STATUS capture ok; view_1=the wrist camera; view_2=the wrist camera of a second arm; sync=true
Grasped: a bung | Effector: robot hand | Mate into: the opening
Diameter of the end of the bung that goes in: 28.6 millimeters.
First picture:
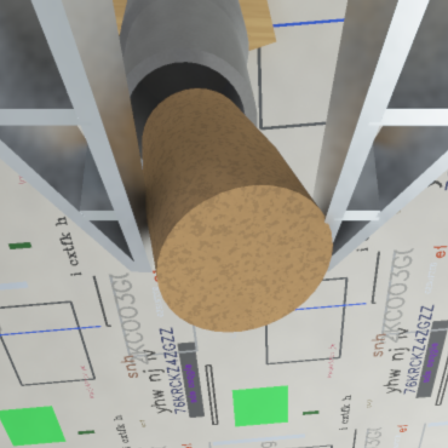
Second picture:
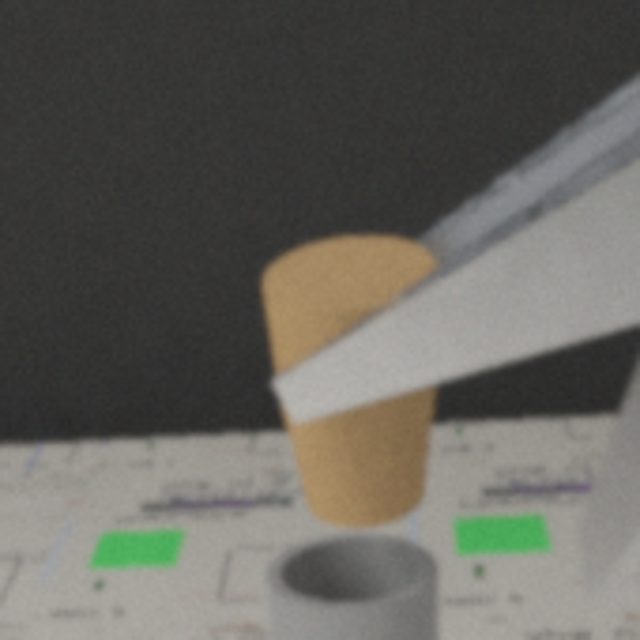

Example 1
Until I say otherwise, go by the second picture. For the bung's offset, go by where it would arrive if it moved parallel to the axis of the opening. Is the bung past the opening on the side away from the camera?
No
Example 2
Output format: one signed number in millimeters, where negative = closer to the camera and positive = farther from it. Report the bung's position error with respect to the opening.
-2.4
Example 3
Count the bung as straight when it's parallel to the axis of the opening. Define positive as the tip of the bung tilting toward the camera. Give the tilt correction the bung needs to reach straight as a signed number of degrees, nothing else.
10
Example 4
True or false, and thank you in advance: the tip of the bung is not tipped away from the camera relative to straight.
False
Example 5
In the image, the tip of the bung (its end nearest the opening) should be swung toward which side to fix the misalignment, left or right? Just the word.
left
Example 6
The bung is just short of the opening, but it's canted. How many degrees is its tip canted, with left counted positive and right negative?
-2°
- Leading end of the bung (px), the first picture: (195, 141)
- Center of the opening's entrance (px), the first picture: (185, 123)
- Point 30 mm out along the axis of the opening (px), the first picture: (187, 184)
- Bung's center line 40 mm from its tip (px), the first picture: (238, 245)
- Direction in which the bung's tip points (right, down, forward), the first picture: [-0.23, -0.67, 0.71]
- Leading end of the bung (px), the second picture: (365, 494)
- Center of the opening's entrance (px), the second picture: (351, 569)
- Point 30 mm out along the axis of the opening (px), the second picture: (345, 431)
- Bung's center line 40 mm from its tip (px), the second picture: (350, 304)
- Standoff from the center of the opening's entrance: 17.5 mm
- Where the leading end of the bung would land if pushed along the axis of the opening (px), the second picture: (367, 573)
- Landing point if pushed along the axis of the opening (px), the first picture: (193, 109)
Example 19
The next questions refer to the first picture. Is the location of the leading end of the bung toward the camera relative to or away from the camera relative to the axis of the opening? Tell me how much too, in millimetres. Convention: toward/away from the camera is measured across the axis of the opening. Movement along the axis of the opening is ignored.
Toward, 3.6 mm
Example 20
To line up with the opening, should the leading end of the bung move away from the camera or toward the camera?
Away
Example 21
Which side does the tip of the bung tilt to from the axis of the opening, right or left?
Left
